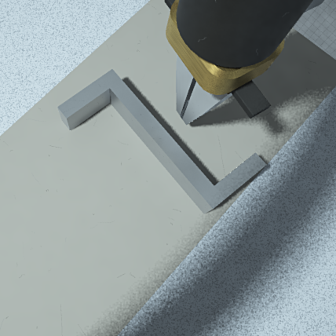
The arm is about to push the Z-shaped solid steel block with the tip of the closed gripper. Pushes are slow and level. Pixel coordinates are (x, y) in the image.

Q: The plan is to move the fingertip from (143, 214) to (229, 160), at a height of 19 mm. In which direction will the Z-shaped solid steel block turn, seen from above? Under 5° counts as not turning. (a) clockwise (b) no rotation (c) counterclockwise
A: c

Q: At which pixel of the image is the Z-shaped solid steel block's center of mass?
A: (157, 141)

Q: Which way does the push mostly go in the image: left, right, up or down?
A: right
